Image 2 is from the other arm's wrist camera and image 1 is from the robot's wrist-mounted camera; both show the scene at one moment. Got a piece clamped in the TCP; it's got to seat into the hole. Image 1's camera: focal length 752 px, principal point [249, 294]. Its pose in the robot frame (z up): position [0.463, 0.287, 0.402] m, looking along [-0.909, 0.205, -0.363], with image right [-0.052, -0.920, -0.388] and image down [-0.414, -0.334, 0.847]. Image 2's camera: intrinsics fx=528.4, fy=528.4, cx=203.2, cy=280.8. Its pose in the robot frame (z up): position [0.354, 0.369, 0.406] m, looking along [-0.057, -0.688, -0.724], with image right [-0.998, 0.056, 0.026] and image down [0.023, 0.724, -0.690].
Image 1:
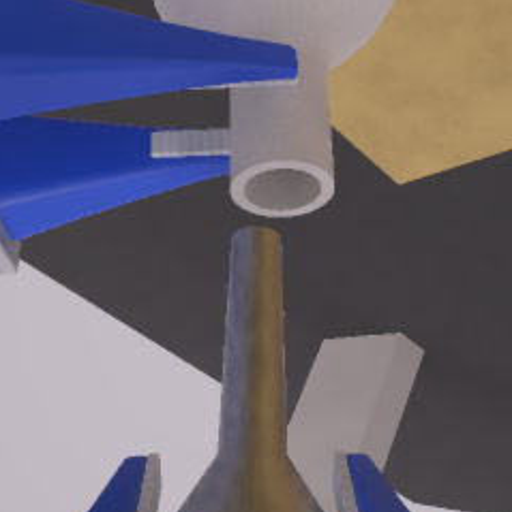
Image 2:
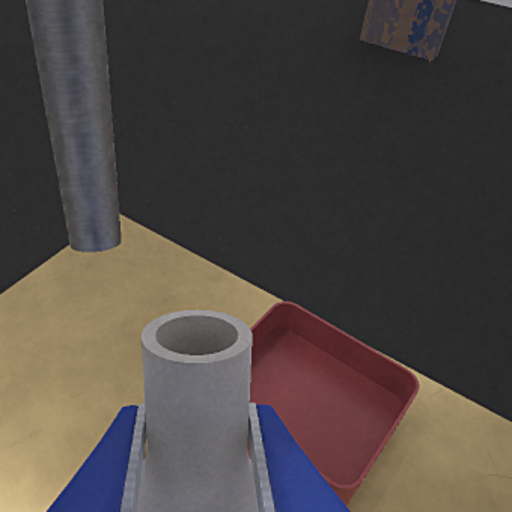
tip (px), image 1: [256, 239]
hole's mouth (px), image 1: [282, 190]
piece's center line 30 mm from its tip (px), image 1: [252, 436]
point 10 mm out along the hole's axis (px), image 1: [284, 240]
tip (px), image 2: [96, 243]
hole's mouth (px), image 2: [196, 333]
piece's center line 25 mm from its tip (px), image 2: [71, 53]
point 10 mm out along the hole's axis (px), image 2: [196, 278]
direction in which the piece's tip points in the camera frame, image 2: [0.04, 0.91, 0.42]
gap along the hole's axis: 17.6 mm
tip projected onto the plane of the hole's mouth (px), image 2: [104, 349]
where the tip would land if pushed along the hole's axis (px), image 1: [254, 141]
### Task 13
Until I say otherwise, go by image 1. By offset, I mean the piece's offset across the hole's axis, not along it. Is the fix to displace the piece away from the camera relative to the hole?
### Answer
Yes
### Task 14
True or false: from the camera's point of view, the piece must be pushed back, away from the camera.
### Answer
True
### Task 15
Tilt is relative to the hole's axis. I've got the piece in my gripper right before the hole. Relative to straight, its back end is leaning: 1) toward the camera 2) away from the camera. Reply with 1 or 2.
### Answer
1
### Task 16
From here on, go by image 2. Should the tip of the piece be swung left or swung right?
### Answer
It should be swung left.
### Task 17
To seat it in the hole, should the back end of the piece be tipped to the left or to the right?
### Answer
right
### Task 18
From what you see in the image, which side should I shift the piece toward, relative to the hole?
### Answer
The right
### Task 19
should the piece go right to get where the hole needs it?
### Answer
yes
